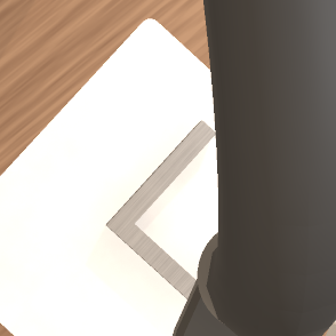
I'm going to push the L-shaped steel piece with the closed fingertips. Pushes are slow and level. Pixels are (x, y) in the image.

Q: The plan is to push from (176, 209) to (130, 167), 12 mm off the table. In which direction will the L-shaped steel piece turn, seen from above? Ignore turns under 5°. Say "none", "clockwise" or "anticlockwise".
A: anticlockwise
